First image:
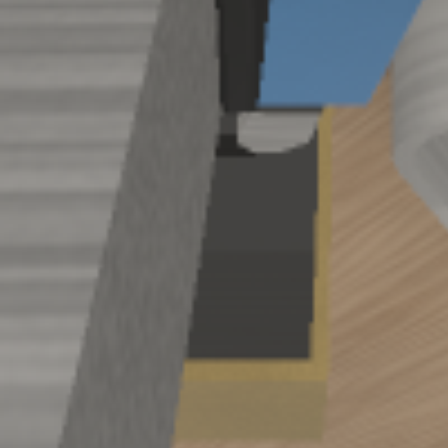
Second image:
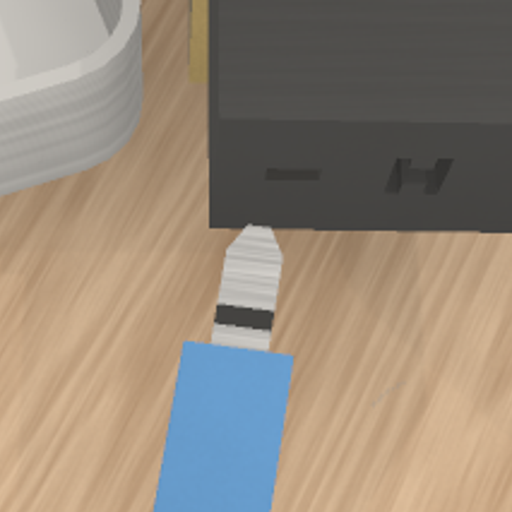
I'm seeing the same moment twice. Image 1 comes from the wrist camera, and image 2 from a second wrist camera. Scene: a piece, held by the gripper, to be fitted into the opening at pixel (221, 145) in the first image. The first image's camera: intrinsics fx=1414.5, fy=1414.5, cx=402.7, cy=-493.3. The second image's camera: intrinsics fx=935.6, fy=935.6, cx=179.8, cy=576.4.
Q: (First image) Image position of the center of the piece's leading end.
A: [266, 147]
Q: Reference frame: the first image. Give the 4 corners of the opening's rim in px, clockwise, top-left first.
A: [188, 133], [255, 134], [254, 156], [186, 156]
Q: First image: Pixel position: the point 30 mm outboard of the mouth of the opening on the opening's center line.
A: [210, 14]
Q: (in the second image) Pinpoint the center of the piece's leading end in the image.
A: [259, 228]
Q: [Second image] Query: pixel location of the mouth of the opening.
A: [293, 174]
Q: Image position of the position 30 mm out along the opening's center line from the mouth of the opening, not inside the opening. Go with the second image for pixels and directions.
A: [299, 401]
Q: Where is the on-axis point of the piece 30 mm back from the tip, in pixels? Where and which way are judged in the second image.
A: [220, 466]
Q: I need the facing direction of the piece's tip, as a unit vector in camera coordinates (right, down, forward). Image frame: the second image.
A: [0.16, -0.96, 0.21]
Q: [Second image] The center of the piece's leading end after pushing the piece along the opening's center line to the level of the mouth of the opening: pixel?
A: [257, 154]
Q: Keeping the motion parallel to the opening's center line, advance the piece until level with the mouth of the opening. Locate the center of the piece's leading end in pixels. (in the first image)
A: [267, 184]
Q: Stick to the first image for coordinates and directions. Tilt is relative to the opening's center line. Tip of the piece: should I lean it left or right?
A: Right.
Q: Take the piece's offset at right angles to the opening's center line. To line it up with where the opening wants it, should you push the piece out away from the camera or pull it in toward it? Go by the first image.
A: Push out
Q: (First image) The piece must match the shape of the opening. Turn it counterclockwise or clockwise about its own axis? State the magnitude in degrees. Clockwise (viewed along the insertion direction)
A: Clockwise, 3.1°
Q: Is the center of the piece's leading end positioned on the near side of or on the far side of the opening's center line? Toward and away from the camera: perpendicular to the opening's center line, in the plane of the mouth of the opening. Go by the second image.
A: Near side
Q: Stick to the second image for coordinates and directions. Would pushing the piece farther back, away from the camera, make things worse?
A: No
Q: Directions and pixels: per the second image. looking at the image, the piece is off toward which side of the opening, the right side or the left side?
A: the left side
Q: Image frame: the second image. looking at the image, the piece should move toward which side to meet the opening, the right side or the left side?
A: the right side
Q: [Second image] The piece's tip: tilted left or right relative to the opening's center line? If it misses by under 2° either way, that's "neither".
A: Right
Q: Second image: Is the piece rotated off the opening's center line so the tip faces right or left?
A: Right
